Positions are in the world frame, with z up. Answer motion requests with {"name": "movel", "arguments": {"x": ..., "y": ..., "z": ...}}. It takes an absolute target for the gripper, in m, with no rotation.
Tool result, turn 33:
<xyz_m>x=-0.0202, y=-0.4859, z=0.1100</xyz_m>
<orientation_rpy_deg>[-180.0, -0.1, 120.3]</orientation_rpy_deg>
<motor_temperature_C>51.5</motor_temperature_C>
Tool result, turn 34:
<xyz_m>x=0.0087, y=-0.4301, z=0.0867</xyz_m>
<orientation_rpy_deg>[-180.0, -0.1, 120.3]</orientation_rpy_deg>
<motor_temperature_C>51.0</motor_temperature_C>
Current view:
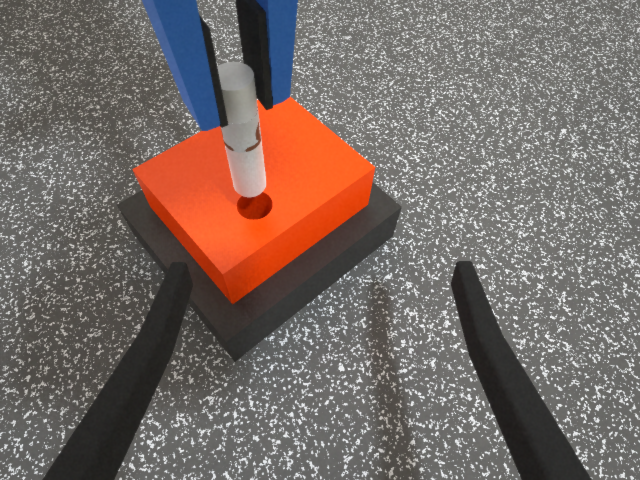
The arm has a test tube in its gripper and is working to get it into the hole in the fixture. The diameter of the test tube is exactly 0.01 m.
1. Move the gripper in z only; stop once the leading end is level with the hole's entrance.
{"name": "movel", "arguments": {"x": 0.0087, "y": -0.4301, "z": 0.0758}}

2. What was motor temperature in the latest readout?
51.0 C

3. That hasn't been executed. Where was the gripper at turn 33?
x=-0.0202, y=-0.4859, z=0.1100
